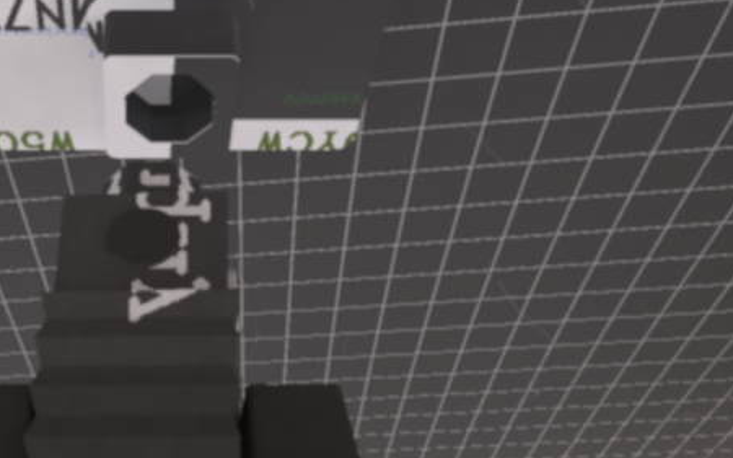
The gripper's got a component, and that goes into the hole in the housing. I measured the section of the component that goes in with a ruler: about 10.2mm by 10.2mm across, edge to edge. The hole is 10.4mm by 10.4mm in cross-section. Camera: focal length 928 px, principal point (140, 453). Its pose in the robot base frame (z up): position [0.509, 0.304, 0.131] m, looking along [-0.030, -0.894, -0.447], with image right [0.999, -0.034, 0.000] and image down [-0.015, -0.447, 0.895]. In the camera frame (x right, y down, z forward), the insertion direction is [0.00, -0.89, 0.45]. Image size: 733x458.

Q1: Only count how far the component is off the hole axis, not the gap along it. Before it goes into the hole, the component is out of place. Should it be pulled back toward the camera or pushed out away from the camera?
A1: Pushed out
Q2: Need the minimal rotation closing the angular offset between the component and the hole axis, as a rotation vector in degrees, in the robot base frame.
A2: [0, 2, 0]
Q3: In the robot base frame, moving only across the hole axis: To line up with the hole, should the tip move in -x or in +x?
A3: +x
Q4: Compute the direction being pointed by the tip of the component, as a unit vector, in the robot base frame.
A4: [0.04, 0.00, -1.00]
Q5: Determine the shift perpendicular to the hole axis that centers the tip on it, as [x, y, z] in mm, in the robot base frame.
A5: [2.0, -3.0, 0.0]
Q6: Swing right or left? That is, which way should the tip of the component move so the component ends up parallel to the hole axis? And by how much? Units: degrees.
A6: 2 degrees left
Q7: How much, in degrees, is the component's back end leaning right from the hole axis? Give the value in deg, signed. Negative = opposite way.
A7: -2
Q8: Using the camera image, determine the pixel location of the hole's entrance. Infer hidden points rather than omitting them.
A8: (169, 110)
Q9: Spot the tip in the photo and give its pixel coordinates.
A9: (153, 193)
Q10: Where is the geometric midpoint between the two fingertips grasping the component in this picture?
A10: (140, 432)
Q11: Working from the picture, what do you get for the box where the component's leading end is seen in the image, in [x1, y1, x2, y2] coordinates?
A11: [106, 160, 198, 224]
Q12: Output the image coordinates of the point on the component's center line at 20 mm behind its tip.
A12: (145, 351)
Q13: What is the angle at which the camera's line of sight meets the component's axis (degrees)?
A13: 48
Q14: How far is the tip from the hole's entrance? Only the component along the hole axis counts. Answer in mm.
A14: 15.3 mm
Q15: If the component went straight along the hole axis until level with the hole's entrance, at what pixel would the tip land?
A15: (152, 90)
